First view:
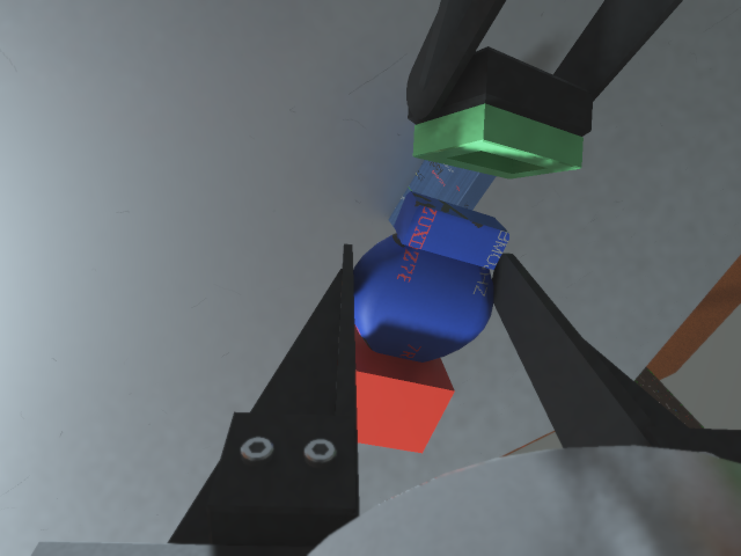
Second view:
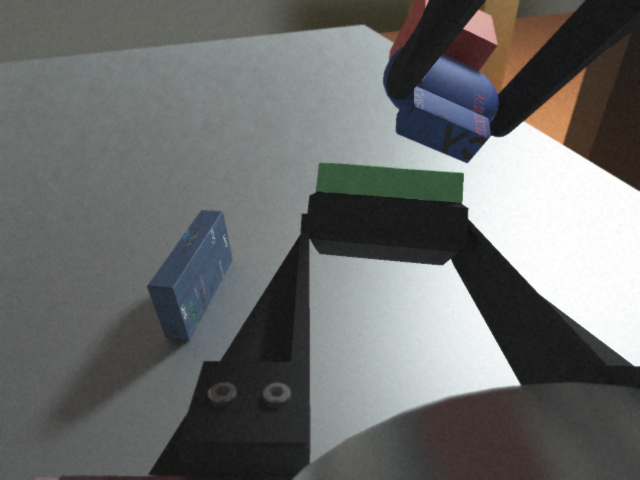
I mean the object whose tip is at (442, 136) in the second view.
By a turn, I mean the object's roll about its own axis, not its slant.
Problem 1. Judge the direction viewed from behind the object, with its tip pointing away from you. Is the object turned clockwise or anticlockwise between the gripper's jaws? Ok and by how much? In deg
6° clockwise

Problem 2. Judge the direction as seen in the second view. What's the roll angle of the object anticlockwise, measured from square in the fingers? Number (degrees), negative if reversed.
6

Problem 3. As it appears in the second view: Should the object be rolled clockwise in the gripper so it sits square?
Yes
